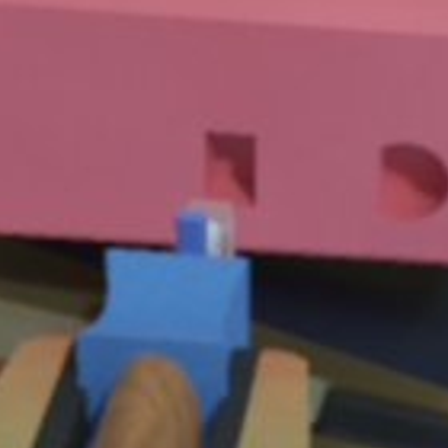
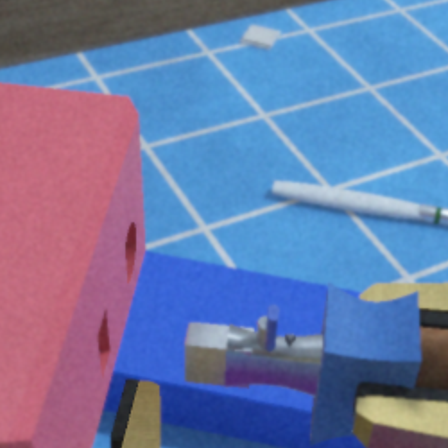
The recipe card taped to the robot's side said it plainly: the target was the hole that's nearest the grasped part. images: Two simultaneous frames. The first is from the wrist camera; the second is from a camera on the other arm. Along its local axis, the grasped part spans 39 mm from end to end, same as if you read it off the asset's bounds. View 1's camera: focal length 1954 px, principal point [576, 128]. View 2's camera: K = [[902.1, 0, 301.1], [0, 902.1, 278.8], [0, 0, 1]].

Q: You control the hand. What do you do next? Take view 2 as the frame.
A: It's lined up and straight, so push it straight in.

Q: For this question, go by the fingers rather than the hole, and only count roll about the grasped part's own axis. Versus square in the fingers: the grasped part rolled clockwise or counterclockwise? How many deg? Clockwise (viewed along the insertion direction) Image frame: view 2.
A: 0 degrees
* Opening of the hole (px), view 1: [230, 170]
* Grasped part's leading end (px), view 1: [212, 232]
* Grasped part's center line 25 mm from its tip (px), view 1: [161, 412]
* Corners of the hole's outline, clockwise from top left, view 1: [204, 131], [255, 134], [255, 208], [205, 204]
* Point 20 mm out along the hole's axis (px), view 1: [194, 296]
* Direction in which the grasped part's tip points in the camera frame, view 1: [0.00, -0.52, 0.85]
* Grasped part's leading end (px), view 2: [186, 352]
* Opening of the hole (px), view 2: [104, 343]
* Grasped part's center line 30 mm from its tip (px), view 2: [425, 376]
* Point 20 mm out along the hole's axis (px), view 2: [264, 360]
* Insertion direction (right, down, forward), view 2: [-0.99, -0.10, -0.02]
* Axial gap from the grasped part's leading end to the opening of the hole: 10.3 mm
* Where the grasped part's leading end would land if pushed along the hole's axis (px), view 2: [104, 343]
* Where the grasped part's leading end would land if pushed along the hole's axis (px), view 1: [230, 170]
